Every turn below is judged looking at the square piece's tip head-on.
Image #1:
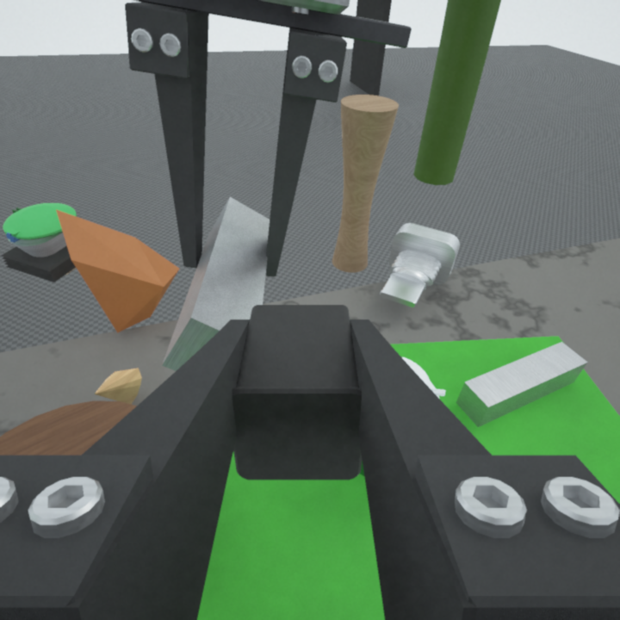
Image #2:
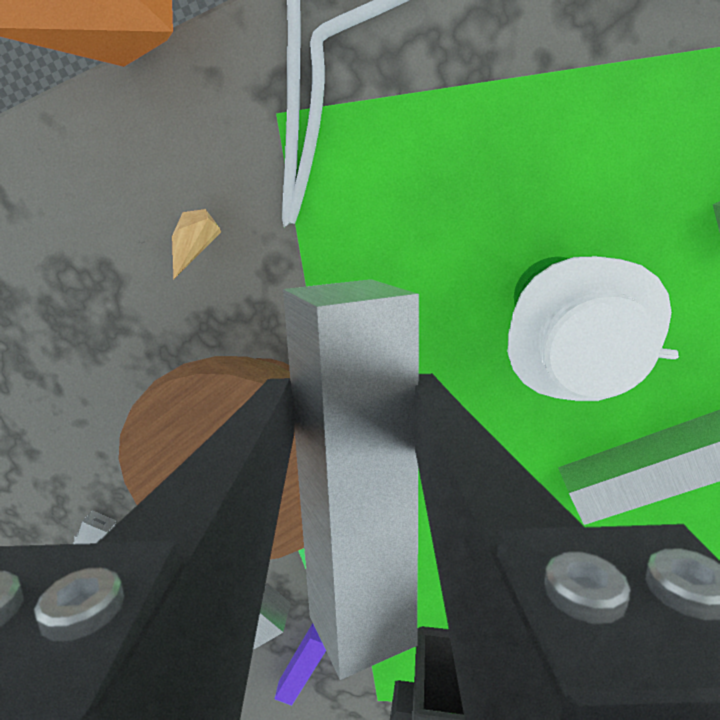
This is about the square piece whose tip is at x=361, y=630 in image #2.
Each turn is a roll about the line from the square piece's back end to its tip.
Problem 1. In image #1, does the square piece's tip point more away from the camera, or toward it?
Toward
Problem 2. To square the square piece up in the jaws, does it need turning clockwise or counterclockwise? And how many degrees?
Counterclockwise, 25°
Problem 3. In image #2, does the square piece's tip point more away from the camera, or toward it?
Away
